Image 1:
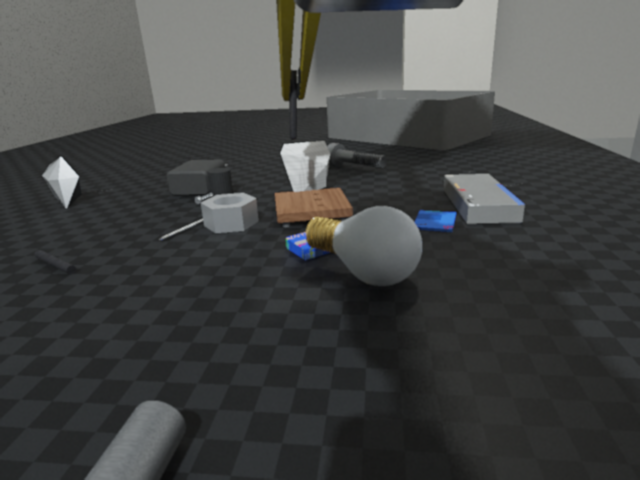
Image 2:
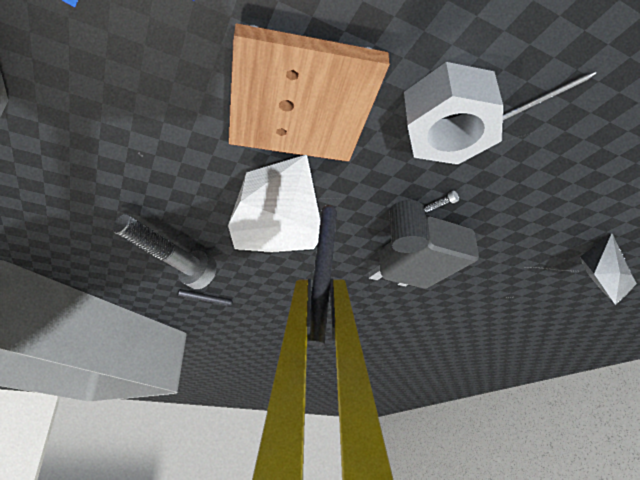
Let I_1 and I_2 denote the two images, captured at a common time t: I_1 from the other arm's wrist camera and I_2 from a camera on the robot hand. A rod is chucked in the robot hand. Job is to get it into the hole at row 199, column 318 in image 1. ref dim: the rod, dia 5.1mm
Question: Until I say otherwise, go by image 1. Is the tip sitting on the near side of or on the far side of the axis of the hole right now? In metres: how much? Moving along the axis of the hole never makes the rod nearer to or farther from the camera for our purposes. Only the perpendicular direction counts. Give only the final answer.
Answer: Near side, 0.0048 m

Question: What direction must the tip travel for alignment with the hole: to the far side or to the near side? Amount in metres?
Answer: Far side, 0.0048 m

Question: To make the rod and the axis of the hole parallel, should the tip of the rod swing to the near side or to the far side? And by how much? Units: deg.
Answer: Far side, 3.4°

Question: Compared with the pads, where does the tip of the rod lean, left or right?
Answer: Left

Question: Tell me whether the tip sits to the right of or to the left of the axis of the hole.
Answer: Left

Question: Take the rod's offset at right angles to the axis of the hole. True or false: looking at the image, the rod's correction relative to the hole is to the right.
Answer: True

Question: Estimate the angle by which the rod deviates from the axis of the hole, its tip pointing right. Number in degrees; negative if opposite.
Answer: -4.3

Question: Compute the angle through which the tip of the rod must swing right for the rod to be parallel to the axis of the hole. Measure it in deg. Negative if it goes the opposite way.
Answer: 4.3
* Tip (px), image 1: [293, 139]
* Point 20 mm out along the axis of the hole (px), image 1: [316, 171]
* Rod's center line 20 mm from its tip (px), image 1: [293, 108]
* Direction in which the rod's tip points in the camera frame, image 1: [-0.02, 0.95, 0.32]
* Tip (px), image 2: [329, 206]
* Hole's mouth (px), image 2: [286, 105]
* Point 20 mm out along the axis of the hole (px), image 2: [283, 148]
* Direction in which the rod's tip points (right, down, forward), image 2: [0.10, -0.89, 0.45]
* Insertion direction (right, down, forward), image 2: [0.01, -0.87, 0.49]
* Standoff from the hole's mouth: 0.0432 m
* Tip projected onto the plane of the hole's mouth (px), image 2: [329, 105]
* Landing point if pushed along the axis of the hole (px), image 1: [297, 202]

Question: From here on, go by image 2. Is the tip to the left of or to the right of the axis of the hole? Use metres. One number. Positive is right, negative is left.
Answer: 0.0154

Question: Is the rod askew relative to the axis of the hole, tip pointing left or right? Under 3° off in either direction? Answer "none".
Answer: Right
